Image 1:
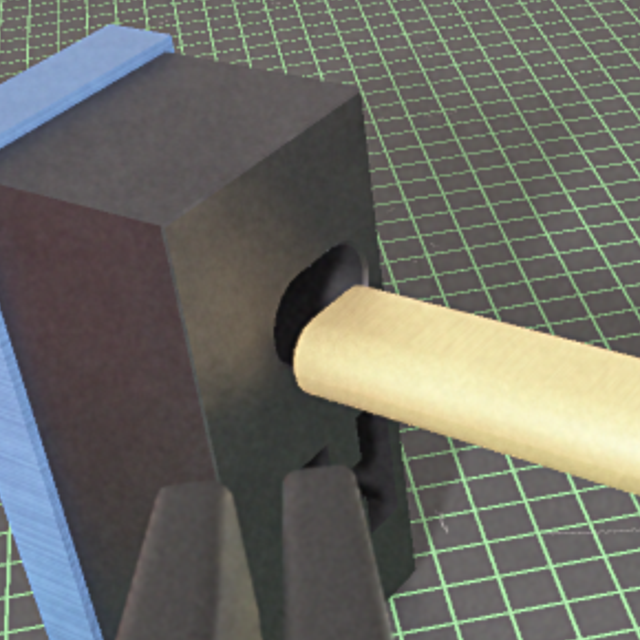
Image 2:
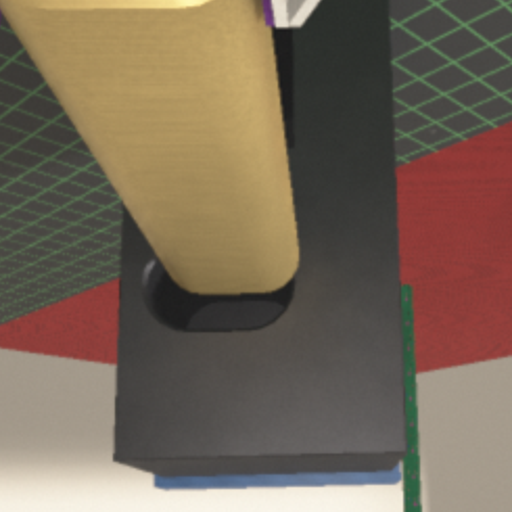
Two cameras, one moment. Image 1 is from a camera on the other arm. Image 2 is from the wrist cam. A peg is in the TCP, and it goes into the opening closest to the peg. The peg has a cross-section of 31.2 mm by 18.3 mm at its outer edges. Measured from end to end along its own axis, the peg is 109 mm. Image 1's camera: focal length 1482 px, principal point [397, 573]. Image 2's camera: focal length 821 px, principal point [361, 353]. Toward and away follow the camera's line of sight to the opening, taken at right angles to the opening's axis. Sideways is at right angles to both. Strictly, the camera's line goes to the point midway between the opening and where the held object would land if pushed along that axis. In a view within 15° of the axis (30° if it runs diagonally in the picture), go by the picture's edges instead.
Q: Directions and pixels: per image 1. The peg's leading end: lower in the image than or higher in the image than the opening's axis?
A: lower
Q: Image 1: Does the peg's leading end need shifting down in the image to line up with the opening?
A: no
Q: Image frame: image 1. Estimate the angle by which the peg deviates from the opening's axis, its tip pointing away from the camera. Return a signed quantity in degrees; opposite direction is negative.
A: 0
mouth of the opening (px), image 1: [323, 305]
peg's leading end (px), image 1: [331, 337]
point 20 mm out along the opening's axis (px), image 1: [396, 325]
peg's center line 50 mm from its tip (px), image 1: [523, 392]
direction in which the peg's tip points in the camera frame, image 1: [-0.83, -0.31, 0.47]
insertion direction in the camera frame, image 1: [-0.83, -0.31, 0.47]
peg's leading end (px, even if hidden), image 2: [233, 257]
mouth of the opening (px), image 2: [218, 283]
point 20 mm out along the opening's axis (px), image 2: [206, 256]
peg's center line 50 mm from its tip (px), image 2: [199, 165]
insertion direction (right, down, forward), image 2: [-0.03, 0.21, 0.98]
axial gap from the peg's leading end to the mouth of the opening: 4.5 mm
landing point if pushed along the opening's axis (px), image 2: [235, 263]
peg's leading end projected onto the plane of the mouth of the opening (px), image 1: [315, 333]
